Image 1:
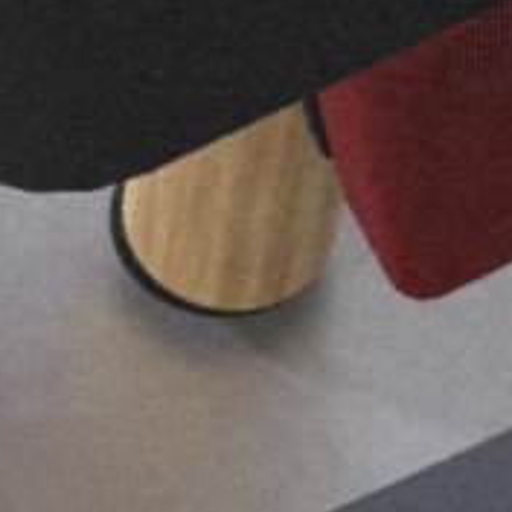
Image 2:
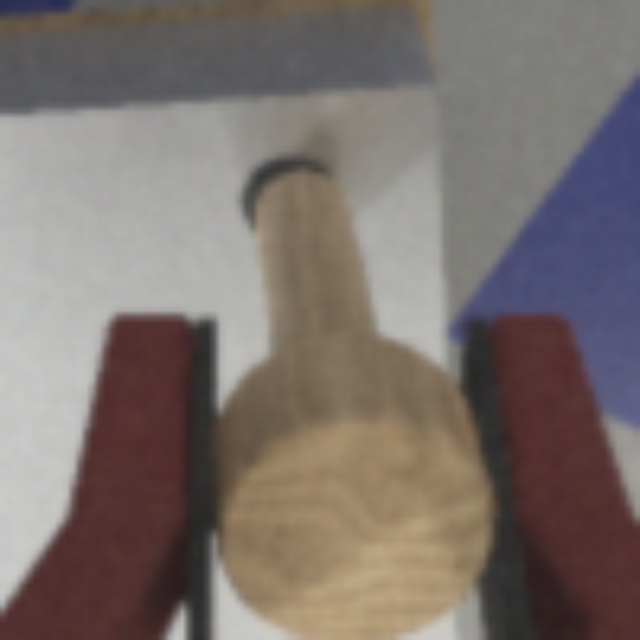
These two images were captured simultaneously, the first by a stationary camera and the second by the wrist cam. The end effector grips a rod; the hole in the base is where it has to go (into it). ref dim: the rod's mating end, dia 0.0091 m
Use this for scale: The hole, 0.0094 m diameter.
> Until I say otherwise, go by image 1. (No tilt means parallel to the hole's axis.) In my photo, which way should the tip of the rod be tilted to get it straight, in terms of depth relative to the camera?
Toward the camera
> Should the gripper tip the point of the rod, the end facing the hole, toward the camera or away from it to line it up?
Toward the camera
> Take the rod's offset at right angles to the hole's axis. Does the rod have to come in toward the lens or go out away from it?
out
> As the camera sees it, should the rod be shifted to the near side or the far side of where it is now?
the far side
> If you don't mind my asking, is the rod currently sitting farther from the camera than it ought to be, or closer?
closer
